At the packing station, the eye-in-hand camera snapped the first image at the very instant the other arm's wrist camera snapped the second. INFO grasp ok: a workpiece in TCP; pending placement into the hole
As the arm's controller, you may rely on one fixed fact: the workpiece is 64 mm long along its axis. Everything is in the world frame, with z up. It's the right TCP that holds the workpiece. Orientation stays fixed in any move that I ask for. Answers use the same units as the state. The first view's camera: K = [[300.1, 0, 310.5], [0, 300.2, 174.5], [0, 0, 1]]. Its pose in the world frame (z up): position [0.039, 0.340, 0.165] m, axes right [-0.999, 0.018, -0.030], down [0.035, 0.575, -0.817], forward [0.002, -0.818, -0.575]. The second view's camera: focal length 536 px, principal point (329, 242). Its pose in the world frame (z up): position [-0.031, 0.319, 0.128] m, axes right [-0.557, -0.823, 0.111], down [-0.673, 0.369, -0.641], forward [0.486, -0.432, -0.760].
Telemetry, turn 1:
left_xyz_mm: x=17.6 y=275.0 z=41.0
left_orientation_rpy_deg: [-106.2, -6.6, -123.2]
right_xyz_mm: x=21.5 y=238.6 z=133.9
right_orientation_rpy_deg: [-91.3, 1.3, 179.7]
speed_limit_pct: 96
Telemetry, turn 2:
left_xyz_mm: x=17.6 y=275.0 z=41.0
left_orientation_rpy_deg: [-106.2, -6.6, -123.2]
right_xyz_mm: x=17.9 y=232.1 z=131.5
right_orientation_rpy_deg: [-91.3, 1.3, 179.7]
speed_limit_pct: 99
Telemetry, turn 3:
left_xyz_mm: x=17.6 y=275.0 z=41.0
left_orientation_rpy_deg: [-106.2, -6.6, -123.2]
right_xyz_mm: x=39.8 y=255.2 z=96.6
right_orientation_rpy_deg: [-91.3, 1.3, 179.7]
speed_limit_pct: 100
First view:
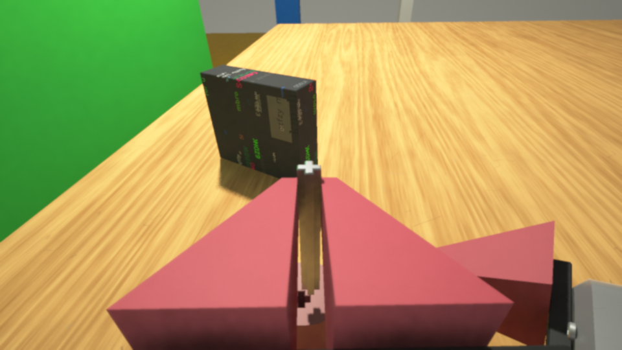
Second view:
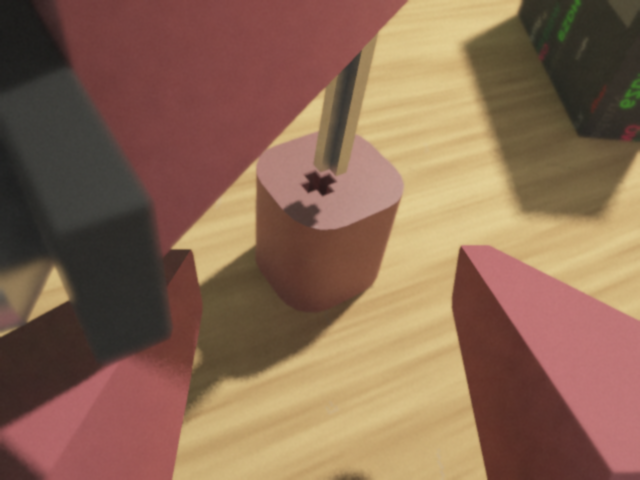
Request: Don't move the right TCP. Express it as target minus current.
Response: x=0.0 y=0.0 z=0.0
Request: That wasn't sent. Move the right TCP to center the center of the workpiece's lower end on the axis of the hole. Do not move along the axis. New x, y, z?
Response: x=44.5 y=254.4 z=96.6
